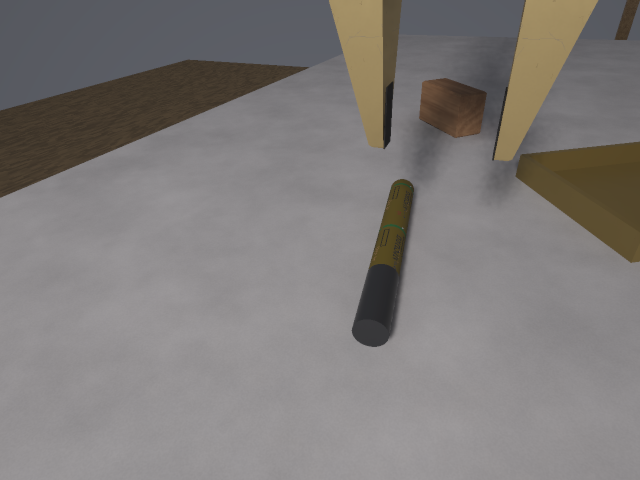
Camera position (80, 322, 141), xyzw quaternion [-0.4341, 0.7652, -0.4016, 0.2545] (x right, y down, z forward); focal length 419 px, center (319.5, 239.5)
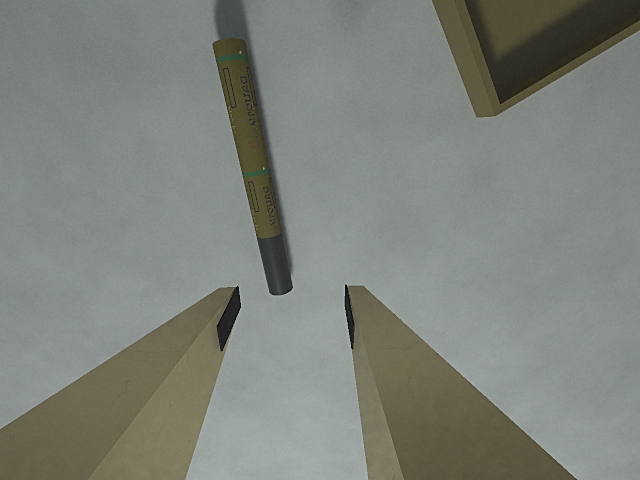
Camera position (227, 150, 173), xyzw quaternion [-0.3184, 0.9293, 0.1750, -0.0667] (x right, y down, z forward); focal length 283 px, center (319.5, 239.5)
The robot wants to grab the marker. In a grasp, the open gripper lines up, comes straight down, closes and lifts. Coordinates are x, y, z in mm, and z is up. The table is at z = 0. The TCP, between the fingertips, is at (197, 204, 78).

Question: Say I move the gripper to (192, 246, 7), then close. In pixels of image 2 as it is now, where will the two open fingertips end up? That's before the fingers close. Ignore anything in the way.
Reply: (239, 284) and (300, 283)

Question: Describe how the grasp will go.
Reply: It's held firmly, and lifts cleanly.

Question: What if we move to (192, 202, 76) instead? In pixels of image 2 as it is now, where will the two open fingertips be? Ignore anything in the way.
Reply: (253, 296) and (356, 294)

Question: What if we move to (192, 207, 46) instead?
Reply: (261, 270) and (342, 269)
